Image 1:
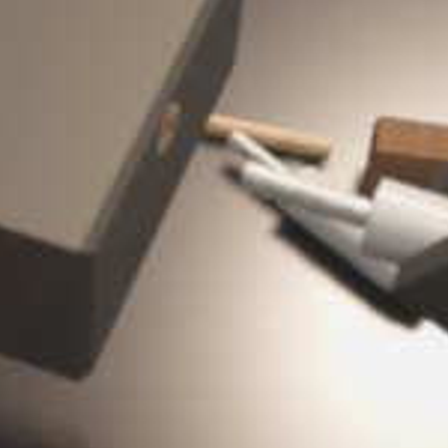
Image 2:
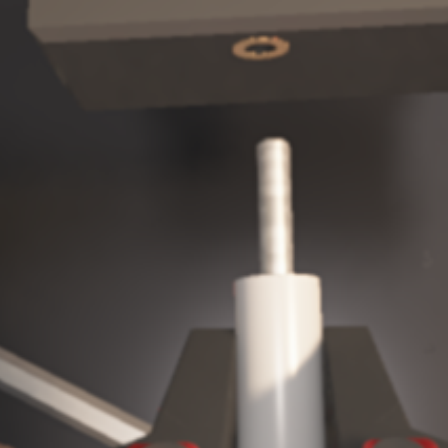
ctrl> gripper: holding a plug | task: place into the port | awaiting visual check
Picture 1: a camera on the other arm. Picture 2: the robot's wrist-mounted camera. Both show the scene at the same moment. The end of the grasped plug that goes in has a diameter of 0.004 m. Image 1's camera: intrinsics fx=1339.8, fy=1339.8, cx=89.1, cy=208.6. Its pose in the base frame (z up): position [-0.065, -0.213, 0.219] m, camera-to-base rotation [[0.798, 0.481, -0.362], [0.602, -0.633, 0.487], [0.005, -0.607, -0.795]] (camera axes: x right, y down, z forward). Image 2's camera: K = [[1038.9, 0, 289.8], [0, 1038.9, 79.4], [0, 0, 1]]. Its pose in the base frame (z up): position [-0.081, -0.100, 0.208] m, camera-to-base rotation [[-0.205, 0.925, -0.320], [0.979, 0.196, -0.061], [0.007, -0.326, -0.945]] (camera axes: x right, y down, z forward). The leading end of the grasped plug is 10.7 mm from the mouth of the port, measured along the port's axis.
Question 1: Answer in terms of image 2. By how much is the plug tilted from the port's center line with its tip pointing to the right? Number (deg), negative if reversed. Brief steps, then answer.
Tip at (273, 141)
30 mm back along its center line: (279, 381)
If it were straight, that would be at (285, 381)
The difference has a component of 6.1 px to the left
At about 8.32 px/mm, that's 6.1 / 8.32 = 0.7 mm
Its back end leans asin(0.7 / 30) = 1° that way, so its tip points to the right
Answer: 1

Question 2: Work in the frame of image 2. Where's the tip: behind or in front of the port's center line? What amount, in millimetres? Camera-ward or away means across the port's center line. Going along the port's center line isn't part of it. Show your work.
Image 2: tip at (273, 141), port at (260, 48)
Image 1: tip at (242, 174), port at (167, 127)
Let g be the gap along the axis, d the offset away from image 2's camera, and s the offset to the right in image 2
s ≈ 1.0 mm
In image 2 it looks 12.1 mm out along the axis: 0.93 g + 0.35 d = 12.1
In image 1 it looks 3.0 mm across the axis (down is positive): 0.64 d - 0.77 s = 3.0
Solving: g = 10.8 mm, d = 5.9 mm
Answer: Behind, 5.9 mm
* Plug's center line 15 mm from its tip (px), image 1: (349, 209)
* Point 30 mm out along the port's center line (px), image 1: (387, 195)
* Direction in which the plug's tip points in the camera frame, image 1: [-0.92, -0.32, 0.24]
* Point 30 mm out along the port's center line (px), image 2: (272, 285)
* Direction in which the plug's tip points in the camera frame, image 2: [-0.03, -0.94, 0.33]
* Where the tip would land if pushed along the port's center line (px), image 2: (268, 63)
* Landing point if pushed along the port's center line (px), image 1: (167, 151)
